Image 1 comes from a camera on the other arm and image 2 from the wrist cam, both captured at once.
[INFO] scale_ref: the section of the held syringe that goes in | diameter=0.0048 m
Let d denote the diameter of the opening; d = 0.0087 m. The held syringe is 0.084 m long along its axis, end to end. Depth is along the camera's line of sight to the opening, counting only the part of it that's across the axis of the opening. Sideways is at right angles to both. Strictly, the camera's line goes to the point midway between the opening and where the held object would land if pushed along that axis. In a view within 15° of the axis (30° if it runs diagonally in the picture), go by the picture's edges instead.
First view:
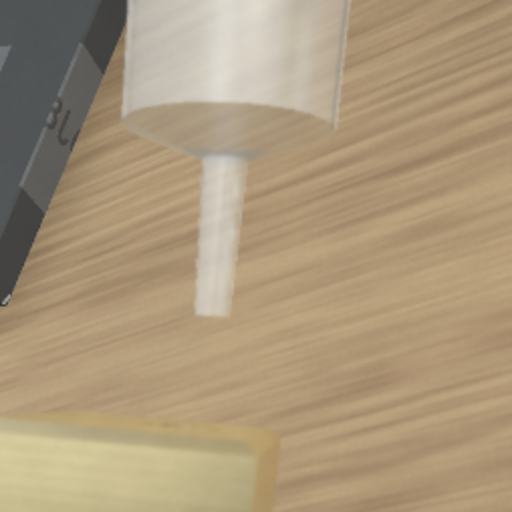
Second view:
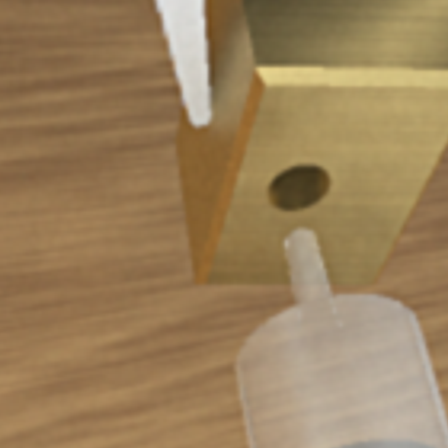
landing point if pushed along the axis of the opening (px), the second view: (285, 170)
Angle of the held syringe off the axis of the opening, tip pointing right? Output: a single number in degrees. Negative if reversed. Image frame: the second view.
-1.2
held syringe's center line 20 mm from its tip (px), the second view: (328, 364)
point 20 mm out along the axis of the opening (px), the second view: (322, 303)
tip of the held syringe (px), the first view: (212, 316)
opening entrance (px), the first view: (181, 426)
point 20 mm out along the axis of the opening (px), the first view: (198, 241)
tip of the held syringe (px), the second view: (299, 239)
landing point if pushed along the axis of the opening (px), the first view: (200, 429)
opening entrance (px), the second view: (298, 188)
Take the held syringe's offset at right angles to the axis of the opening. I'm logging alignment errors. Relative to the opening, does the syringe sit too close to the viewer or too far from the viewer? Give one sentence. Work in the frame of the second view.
It sits too close to the viewer.
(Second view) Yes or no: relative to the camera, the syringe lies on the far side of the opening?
No
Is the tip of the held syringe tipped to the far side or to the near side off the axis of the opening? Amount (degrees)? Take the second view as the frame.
1.1 degrees to the far side
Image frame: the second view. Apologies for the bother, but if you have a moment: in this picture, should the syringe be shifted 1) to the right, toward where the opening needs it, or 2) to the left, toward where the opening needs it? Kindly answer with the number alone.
1
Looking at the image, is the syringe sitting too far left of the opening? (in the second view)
Yes
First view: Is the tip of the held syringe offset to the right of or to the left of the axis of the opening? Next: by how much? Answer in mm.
2.3 mm right
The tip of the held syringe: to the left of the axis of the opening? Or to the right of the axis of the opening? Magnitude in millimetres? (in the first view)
2.3 mm right
